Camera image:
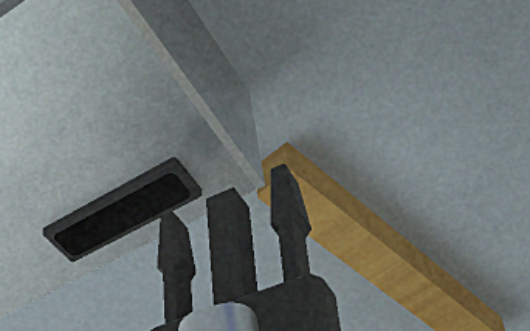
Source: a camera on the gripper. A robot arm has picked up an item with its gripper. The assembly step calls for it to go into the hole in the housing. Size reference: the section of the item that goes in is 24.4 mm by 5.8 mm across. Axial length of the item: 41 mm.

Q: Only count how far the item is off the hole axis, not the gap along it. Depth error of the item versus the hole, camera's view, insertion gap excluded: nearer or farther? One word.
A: nearer

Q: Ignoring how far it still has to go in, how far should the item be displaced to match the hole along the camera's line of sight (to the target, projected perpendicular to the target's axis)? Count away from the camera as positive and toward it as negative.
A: +8 mm

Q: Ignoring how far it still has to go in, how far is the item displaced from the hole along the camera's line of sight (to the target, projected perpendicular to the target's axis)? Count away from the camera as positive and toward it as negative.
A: -8 mm

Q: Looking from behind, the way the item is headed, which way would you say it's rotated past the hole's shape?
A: Clockwise.

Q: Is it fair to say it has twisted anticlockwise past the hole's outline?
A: No

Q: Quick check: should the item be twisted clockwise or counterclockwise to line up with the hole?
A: counterclockwise

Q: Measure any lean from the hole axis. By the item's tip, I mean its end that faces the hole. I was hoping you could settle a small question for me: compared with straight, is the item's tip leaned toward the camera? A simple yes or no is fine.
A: Yes

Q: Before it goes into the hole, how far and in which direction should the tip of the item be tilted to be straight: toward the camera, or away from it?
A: 6° away from the camera

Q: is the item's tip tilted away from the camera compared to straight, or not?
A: no

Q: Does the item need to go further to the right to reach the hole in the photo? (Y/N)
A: N
